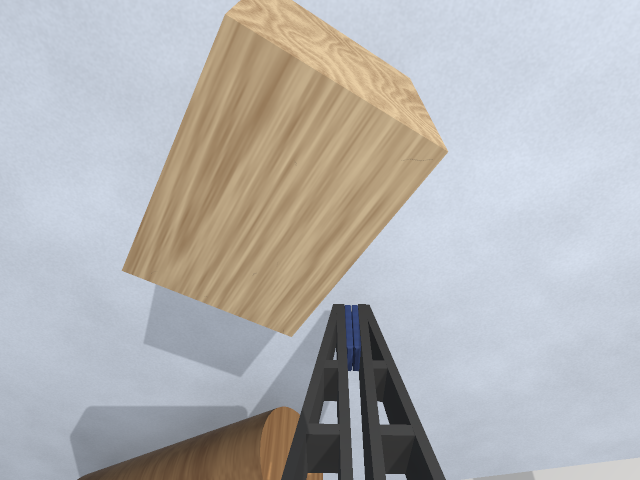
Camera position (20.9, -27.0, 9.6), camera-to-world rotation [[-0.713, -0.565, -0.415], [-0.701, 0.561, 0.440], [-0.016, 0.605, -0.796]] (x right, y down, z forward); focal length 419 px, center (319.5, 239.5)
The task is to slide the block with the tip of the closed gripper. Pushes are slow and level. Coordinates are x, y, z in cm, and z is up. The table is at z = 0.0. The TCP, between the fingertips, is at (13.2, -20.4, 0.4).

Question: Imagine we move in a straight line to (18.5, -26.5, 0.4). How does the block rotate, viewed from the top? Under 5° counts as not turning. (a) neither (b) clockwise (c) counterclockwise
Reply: c

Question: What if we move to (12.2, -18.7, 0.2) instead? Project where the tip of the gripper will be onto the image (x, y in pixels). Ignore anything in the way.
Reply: (332, 349)
